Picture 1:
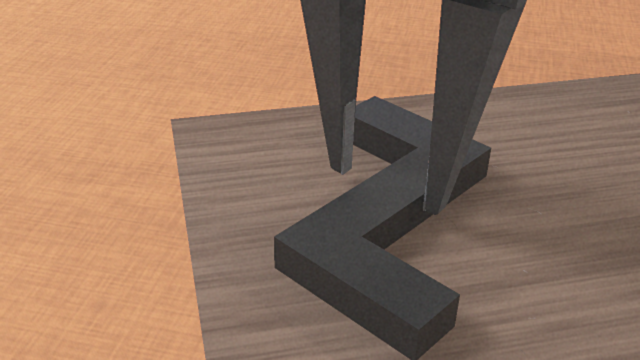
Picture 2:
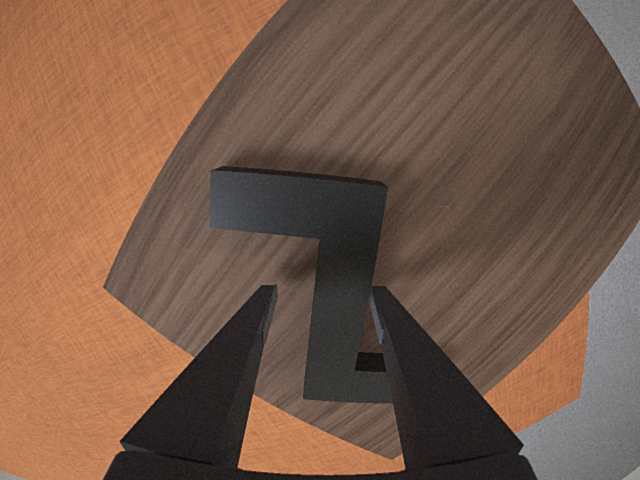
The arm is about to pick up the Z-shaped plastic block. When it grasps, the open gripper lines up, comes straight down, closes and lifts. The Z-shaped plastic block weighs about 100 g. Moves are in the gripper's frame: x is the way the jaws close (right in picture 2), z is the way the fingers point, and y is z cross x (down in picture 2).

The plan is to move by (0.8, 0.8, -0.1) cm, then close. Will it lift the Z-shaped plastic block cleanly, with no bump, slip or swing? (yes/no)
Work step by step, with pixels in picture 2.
Open fingertips: (293, 305) and (383, 305)
Their height above the table: 1.1 cm
Way in: clear.
The fingers overlap it by 0.7 cm from their tips.
Width at the pads: 2.7 cm
Once gripped, the pads press on it about 5° from head-on.
Weight: about 100 g
Center of mass: (338, 304), 0.0 cm horizontally from the middle of where it's gripped
The pads can hold that.
Answer: yes

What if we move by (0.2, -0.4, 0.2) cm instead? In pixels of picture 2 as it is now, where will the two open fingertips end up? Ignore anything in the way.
(280, 282) and (372, 282)

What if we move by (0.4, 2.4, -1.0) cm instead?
(285, 339) and (375, 339)

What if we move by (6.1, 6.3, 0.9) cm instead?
(381, 370) and (449, 366)
